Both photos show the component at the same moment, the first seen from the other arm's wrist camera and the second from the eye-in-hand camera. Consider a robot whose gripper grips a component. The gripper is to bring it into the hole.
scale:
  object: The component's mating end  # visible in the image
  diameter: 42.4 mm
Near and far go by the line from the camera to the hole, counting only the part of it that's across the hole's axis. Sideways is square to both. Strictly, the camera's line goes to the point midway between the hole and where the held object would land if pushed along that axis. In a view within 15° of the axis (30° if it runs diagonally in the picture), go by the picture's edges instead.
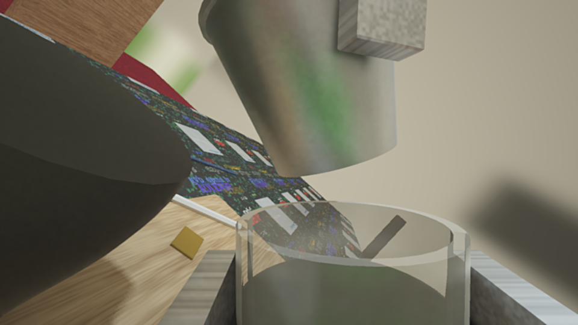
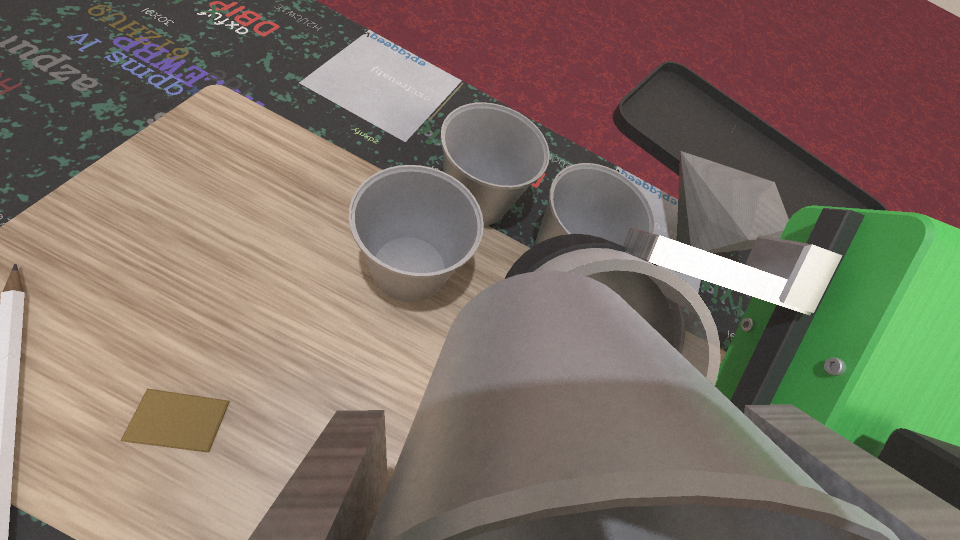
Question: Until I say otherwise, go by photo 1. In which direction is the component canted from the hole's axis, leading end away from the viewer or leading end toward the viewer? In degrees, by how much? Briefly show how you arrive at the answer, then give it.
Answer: If it were straight, the component would be seen about 90° from end-on
It's seen about 80° from end-on
Its rear end leans 90 - 80 = 10° toward the viewer, so its leading end points away from the viewer
Answer: Away, 10 deg

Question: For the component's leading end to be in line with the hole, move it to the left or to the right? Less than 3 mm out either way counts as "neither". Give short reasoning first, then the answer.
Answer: Leading end at (334, 156), hole at (342, 219)
Gap along the axis ≈ 16.8 mm
Pushed straight in, it lands at (334, 203)
Its miss has a component of 7.6 px to the left
Scale that way ≈ 3.24 px/mm
Offset = 7.6 / 3.24 = 2.3 mm
Answer: neither

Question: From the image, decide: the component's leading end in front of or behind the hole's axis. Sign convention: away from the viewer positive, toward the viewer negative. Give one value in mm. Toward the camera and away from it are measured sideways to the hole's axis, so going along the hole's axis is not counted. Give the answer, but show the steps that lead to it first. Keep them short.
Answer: Photo 1: leading end at (334, 156), hole at (342, 219)
Photo 2: leading end at (541, 355), hole at (612, 363)
Let g be the gap along the axis, d the offset away from photo 1's camera, and s the offset to the right in photo 1
s ≈ -2.4 mm
In photo 1 it looks 21.9 mm out along the axis: 0.97 g + 0.25 d = 21.9
In photo 2 it looks -9.5 mm out along the axis: 0.47 g - 0.8 d - 0.36 s = -9.5
Solving: g = 16.7 mm, d = 22.8 mm
Answer: 22.8

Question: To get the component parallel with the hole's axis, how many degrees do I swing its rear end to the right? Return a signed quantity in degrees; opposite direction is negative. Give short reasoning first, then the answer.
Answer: Leading end at (334, 156)
50 mm back along its center line: (295, 12)
If it were straight, that would be at (335, 15)
The difference has a component of 37.3 px to the left
At about 2.95 px/mm, that's 37.3 / 2.95 = 12.6 mm
Its rear end leans asin(12.6 / 50) = 15° that way, so its leading end points to the right
Answer: 15
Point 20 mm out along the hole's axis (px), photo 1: (342, 144)
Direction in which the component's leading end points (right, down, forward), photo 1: [0.28, 0.95, 0.15]
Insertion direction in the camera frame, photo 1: [0.00, 1.00, 0.02]
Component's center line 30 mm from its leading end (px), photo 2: (569, 484)
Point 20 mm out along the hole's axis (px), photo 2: (640, 402)
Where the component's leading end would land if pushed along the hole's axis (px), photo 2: (533, 330)
